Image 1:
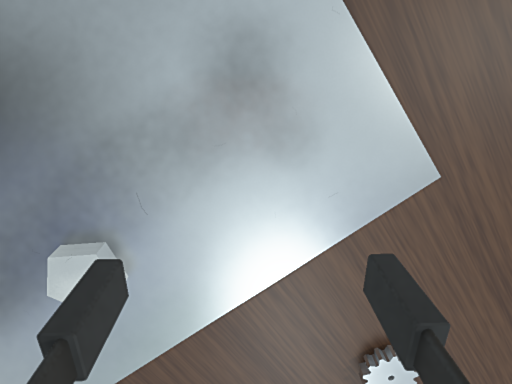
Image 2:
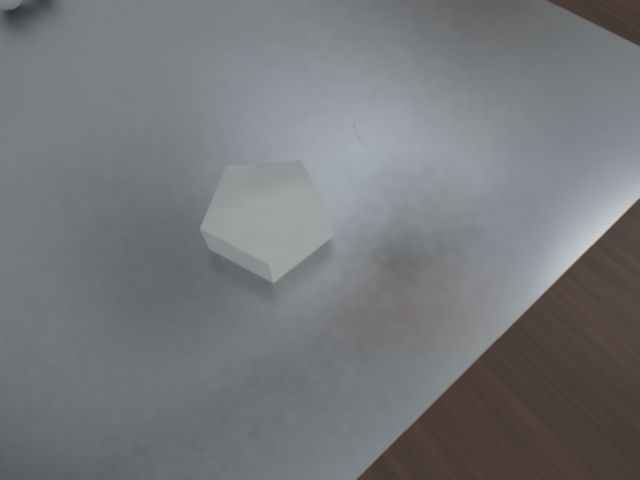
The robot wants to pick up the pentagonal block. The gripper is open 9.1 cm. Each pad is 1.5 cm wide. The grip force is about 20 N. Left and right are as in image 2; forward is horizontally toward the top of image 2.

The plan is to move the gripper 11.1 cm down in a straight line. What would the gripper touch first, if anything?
The table
